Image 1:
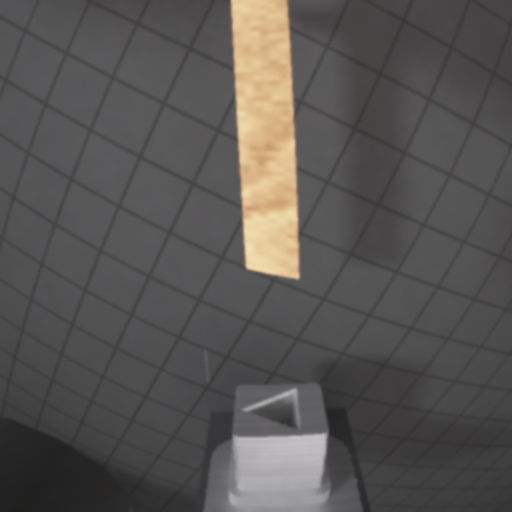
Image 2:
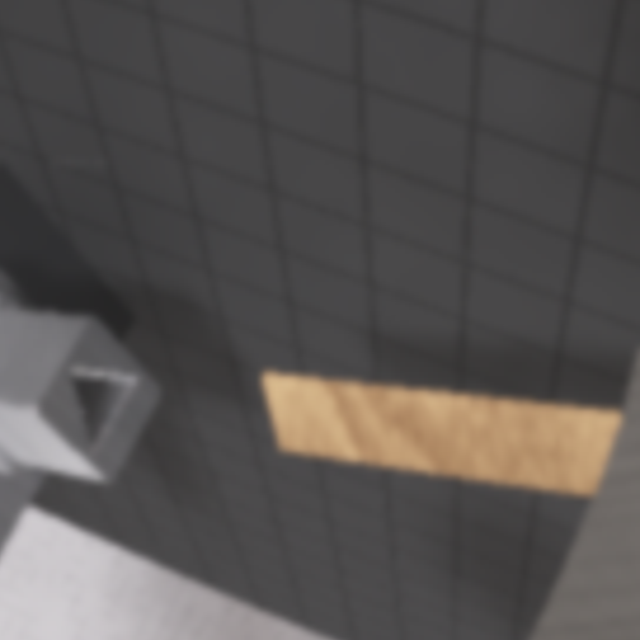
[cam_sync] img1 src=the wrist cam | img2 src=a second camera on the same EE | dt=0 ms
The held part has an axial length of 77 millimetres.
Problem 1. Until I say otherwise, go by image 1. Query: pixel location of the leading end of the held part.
(279, 267)

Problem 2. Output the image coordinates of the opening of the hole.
(279, 409)

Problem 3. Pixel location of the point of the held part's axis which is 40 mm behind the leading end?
(269, 44)

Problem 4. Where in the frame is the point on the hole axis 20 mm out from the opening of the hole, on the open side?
(279, 337)

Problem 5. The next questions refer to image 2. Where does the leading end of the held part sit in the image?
(287, 401)

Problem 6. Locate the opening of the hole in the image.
(101, 401)

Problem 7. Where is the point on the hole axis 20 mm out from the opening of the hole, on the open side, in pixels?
(198, 417)

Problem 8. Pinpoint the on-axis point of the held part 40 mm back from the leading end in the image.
(553, 434)

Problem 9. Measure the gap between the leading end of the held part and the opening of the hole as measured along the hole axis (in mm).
33.1 mm

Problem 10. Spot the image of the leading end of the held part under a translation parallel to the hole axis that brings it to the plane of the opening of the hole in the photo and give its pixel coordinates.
(116, 376)

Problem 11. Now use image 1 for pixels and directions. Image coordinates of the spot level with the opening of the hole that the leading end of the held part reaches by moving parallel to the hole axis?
(279, 395)

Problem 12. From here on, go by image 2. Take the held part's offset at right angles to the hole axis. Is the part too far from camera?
Yes

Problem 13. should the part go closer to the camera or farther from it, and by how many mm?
closer to the camera, 2.2 mm

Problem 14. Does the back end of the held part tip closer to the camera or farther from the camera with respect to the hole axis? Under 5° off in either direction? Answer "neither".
neither
